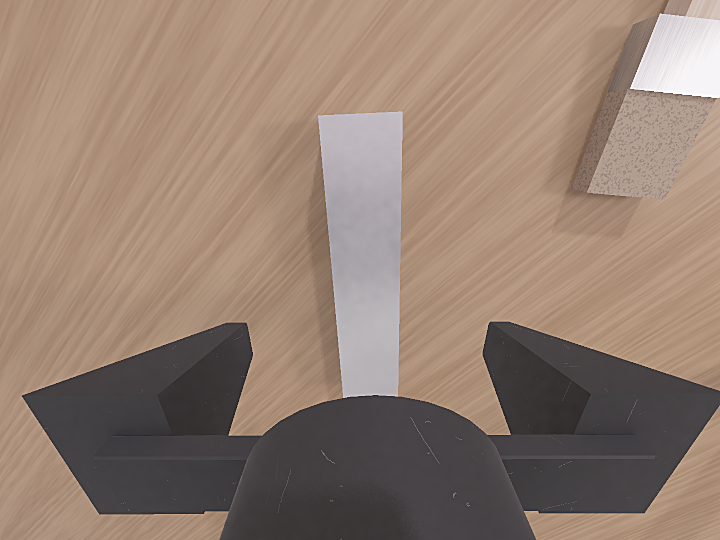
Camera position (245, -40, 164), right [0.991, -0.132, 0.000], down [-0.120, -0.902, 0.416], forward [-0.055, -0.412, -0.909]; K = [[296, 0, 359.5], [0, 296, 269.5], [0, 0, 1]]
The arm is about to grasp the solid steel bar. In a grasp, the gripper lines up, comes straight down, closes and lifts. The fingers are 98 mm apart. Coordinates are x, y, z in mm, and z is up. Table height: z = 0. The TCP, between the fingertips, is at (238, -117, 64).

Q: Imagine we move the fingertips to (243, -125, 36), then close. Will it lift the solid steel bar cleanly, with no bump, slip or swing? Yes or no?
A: No

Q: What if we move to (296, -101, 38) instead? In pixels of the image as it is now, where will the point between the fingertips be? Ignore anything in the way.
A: (486, 263)

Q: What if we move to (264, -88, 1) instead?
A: (403, 222)
